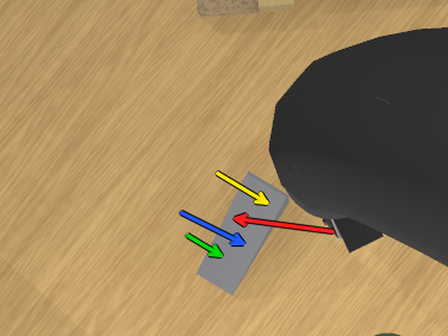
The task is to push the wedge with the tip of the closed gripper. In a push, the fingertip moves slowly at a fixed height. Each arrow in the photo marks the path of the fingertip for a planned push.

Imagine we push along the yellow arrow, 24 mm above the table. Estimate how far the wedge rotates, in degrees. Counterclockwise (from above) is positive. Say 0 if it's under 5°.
-41
